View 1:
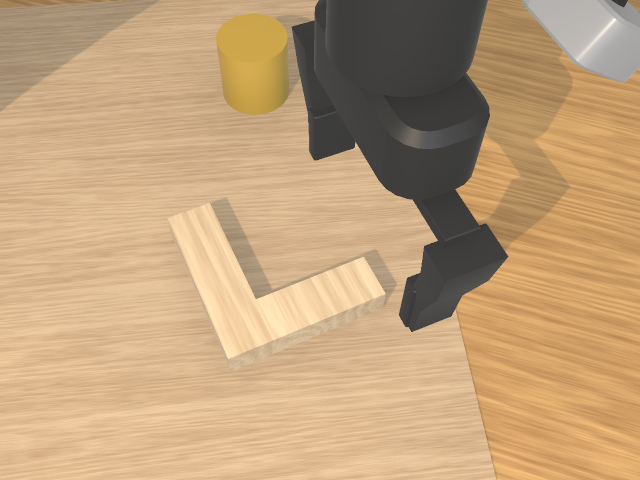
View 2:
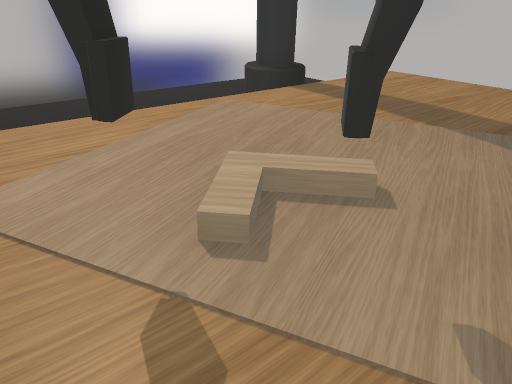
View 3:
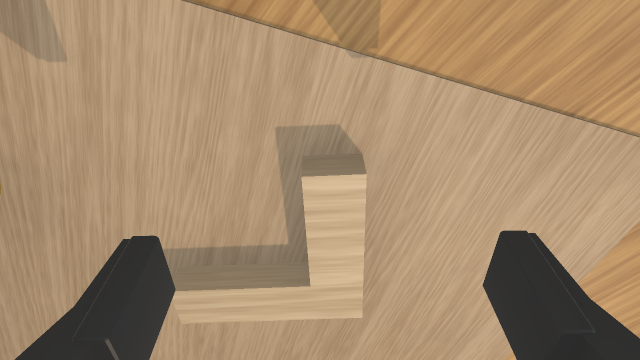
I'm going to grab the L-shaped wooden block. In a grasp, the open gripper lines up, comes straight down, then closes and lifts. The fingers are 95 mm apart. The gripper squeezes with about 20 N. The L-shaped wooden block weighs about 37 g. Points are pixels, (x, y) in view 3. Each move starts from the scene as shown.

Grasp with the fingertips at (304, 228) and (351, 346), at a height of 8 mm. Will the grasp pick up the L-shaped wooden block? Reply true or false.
false

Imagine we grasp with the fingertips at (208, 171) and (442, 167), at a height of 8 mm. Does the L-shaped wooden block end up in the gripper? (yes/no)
yes

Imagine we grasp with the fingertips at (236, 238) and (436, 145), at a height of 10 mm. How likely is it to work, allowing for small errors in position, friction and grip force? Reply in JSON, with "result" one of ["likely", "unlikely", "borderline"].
{"result": "likely"}
